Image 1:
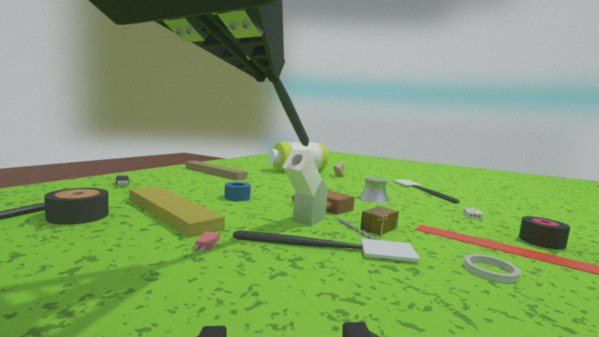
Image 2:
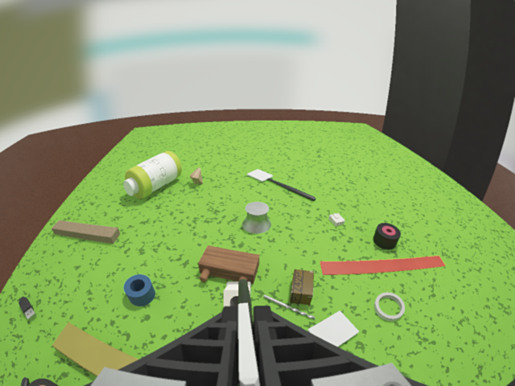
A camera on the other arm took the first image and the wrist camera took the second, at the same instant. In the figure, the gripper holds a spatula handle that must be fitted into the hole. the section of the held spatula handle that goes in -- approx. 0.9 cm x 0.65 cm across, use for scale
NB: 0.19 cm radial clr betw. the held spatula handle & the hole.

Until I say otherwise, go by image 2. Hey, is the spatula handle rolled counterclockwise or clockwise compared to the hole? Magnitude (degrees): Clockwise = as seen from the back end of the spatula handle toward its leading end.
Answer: 6° counterclockwise

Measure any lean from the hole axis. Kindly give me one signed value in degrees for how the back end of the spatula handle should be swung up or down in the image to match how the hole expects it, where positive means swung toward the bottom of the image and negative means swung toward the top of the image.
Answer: -6°

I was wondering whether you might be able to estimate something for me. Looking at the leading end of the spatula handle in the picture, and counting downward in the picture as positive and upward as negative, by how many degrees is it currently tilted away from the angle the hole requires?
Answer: -6°

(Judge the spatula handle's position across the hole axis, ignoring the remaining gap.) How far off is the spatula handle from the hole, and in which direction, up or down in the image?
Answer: 15.3 mm up

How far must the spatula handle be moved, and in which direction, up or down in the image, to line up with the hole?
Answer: 15.3 mm down

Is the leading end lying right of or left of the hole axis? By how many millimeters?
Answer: 4.3 mm right

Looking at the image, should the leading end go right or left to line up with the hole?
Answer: left

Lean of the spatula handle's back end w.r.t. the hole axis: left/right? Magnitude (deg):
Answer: 2° right
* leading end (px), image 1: (306, 144)
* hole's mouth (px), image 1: (296, 159)
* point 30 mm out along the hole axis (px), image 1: (285, 135)
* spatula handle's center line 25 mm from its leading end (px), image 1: (297, 125)
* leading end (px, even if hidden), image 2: (243, 284)
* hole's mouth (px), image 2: (237, 304)
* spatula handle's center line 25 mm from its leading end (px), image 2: (243, 292)
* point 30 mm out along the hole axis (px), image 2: (235, 313)
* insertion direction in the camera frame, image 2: [-0.04, 0.27, 0.96]
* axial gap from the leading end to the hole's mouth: 4.3 mm
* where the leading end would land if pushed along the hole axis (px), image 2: (243, 283)
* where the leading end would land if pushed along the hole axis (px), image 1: (308, 147)
